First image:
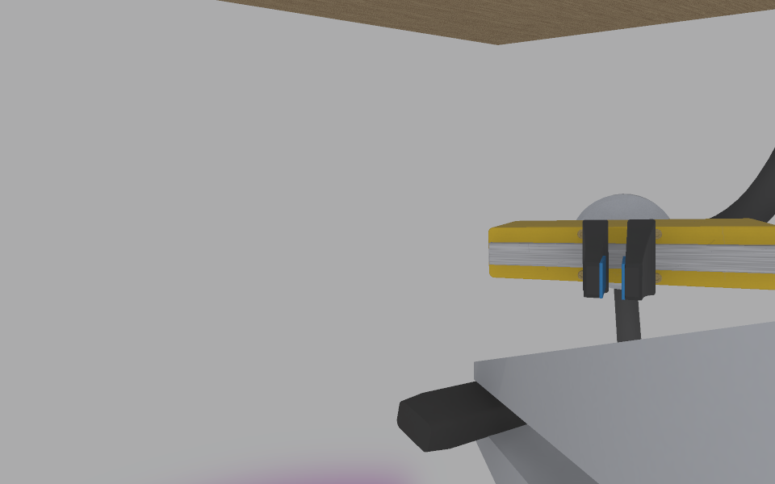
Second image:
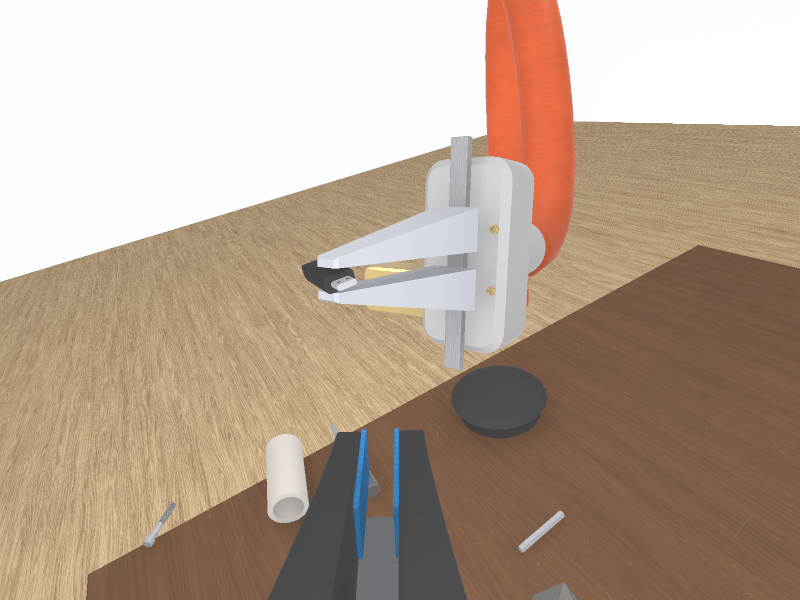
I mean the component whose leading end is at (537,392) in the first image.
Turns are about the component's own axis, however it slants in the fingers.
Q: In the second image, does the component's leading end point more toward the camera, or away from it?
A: toward
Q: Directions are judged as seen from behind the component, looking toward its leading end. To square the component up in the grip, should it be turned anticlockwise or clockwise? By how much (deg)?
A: 18 degrees anticlockwise
